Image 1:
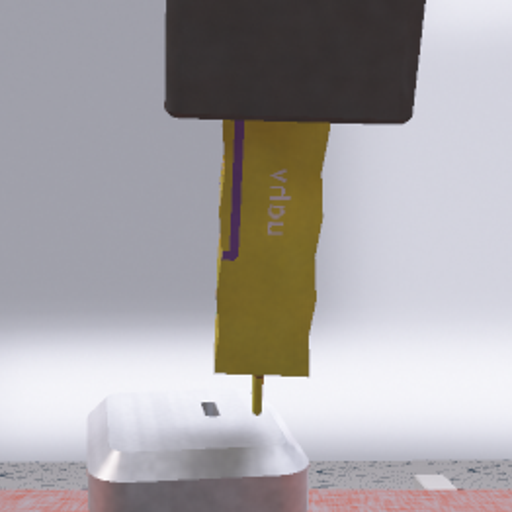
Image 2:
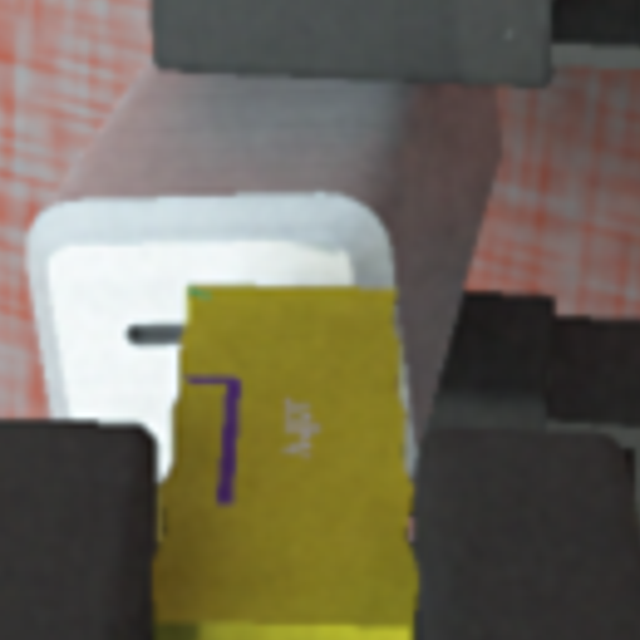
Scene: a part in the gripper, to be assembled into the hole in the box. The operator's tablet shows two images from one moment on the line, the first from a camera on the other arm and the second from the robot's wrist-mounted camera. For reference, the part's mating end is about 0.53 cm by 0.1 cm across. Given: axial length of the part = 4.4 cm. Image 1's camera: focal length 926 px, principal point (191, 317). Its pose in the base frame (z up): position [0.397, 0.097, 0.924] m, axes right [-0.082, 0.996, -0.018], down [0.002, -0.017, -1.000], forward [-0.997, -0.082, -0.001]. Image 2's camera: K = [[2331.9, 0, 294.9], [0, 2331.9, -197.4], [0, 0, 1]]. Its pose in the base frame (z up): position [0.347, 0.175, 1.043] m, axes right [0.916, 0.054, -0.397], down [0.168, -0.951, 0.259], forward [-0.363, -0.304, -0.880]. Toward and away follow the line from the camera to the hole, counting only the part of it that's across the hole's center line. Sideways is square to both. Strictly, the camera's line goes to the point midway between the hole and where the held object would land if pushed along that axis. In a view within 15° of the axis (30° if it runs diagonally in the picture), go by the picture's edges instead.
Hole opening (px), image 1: (210, 408)
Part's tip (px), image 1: (256, 404)
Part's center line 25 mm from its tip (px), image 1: (269, 178)
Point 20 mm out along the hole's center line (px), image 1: (210, 241)
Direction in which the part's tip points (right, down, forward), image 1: [-0.02, 0.92, 0.39]
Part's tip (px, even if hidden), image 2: (291, 306)
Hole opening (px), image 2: (167, 335)
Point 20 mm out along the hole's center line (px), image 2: (86, 490)
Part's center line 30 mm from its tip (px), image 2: (285, 552)
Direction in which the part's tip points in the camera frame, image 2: [0.01, -0.24, 0.97]
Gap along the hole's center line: 3.5 mm
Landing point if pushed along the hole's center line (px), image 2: (301, 282)
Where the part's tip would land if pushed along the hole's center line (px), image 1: (256, 435)

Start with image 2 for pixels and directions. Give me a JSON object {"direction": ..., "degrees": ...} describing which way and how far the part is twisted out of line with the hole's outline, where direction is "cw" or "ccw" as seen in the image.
{"direction": "cw", "degrees": 8}

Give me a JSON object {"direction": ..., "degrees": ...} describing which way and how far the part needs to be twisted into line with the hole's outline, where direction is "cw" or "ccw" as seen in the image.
{"direction": "ccw", "degrees": 8}

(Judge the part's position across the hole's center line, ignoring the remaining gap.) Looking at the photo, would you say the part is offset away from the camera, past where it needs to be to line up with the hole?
No

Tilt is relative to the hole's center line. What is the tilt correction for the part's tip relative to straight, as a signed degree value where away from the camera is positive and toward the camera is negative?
-6°

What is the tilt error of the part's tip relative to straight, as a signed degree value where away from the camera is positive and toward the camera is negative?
+6°

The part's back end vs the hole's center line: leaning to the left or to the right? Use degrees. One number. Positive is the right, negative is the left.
9

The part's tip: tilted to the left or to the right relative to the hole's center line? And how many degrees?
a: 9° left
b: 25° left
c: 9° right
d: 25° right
a

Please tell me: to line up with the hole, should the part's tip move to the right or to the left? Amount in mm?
Left, 6.8 mm

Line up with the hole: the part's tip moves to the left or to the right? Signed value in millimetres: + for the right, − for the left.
-6.8

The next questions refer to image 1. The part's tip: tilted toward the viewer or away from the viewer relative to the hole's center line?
Away
